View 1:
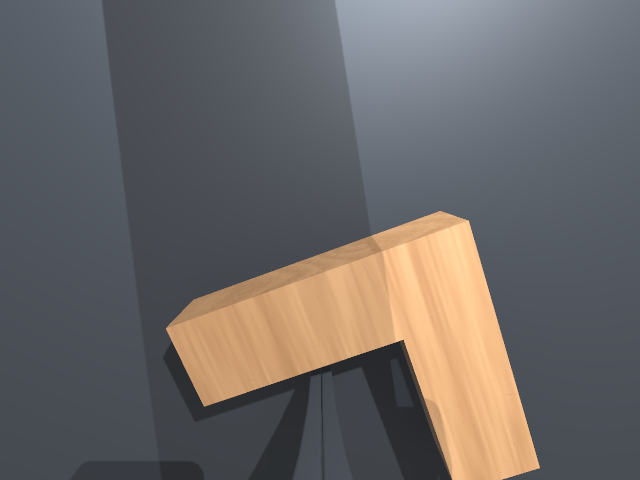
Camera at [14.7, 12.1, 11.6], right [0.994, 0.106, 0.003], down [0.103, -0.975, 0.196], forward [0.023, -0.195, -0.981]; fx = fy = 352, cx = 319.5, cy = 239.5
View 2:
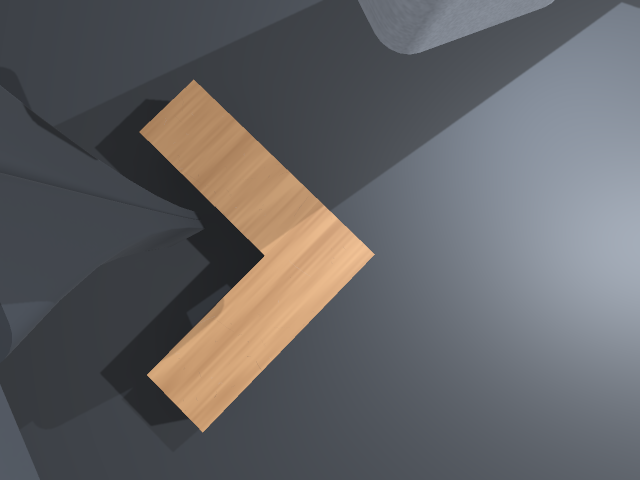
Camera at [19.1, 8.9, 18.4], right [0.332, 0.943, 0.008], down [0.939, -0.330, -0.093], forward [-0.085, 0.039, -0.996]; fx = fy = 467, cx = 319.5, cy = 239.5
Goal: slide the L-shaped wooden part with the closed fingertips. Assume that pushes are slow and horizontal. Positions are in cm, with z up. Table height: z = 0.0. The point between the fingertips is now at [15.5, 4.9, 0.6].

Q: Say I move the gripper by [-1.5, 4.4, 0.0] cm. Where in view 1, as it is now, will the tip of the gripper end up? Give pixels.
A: [290, 255]

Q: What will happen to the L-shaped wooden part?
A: It slides, and turns clockwise by about 35° (seen from above).

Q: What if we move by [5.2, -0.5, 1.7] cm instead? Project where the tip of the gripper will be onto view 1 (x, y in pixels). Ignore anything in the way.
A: [489, 443]

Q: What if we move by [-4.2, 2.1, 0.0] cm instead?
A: [202, 311]
